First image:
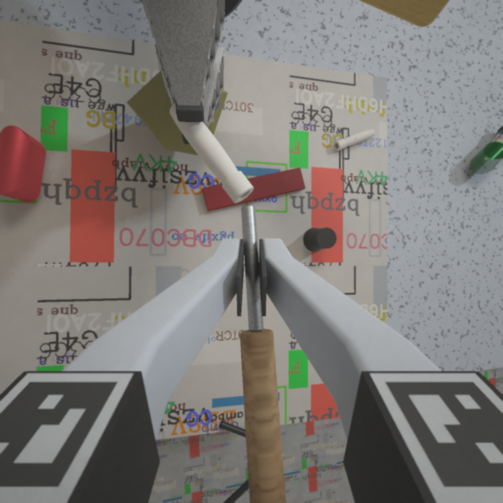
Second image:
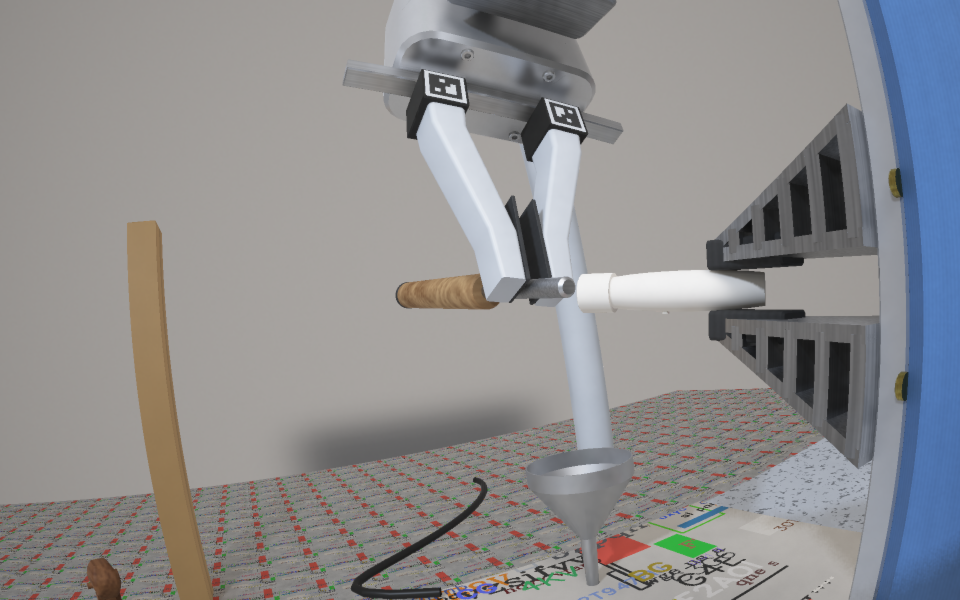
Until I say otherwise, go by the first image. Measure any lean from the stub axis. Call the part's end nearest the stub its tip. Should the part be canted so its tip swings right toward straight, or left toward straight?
Left
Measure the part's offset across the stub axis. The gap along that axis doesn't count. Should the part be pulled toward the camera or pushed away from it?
pulled
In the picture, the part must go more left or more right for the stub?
More right
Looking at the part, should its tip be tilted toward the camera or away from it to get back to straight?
toward
